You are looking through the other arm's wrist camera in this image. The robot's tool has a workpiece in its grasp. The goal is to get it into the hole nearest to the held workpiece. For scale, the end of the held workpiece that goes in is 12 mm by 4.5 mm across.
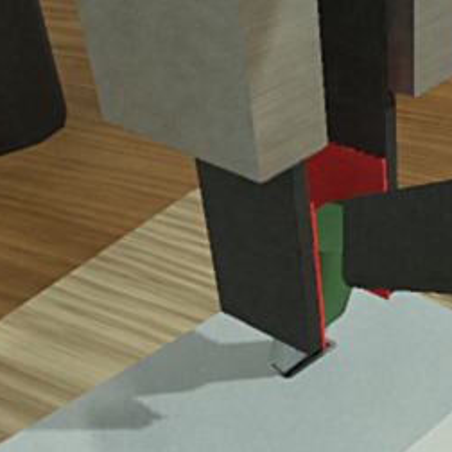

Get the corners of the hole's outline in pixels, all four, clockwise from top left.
(271, 365), (315, 335), (332, 344), (287, 375)

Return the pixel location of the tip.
(296, 350)

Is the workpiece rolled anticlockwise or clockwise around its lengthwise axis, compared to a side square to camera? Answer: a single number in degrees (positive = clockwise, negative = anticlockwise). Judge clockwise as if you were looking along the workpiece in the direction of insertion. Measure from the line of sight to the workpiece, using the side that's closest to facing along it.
+30.4

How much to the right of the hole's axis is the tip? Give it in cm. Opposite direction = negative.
-0.10

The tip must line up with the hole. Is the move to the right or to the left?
right

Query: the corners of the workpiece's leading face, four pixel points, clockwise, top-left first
(267, 359), (308, 327), (324, 341), (283, 373)

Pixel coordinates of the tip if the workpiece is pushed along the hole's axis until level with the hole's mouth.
(297, 357)

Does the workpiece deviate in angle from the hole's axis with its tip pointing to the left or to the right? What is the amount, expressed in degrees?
left, 13.7 degrees

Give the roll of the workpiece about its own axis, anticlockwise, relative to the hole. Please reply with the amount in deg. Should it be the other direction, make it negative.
+3.2

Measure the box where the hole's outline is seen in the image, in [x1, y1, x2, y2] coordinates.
[271, 335, 332, 375]

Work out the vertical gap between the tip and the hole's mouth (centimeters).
0.19 cm

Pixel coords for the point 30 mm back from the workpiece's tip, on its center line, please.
(325, 249)

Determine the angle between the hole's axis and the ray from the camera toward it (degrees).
51.4 degrees

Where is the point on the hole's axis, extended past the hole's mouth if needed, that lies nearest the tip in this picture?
(301, 347)

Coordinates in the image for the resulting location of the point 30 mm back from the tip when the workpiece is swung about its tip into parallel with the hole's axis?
(280, 218)

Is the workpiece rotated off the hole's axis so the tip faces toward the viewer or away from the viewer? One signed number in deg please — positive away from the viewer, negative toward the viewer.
+16.7

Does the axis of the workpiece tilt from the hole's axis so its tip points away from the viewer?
yes

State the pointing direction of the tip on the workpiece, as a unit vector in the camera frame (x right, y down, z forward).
[-0.27, 0.60, 0.76]

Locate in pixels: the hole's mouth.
(302, 355)
